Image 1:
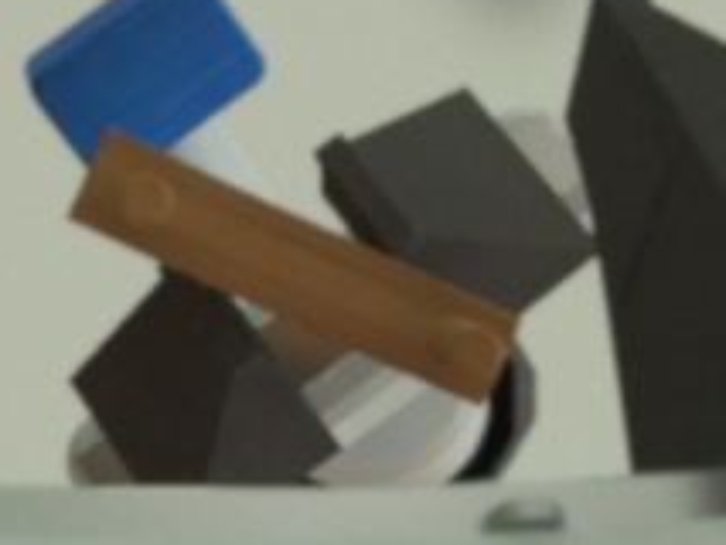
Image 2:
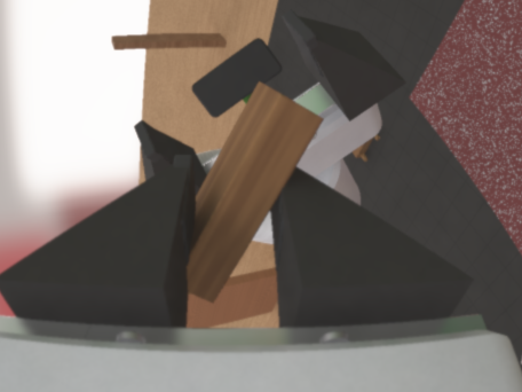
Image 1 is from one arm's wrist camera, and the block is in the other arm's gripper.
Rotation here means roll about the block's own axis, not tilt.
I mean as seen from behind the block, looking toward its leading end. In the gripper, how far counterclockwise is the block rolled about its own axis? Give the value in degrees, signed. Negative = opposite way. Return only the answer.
-29

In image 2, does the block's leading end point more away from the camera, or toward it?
Away
